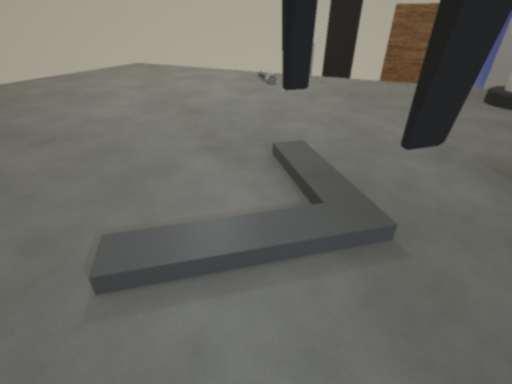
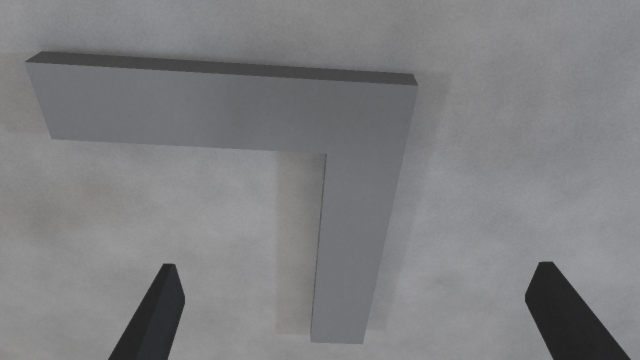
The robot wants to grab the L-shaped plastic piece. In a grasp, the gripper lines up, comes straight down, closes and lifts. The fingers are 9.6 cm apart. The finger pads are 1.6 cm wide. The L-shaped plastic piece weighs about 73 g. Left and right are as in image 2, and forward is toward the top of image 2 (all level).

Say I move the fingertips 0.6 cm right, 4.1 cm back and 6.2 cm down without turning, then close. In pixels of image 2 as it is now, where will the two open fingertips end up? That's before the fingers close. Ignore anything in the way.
(249, 235) and (461, 233)

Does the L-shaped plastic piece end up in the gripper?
Yes.

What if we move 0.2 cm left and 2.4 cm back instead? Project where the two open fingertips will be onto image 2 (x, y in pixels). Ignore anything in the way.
(189, 333) and (502, 331)

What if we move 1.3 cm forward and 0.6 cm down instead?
(176, 229) and (537, 227)

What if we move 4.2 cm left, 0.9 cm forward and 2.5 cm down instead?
(62, 198) and (372, 197)

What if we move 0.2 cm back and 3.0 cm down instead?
(205, 215) and (492, 213)
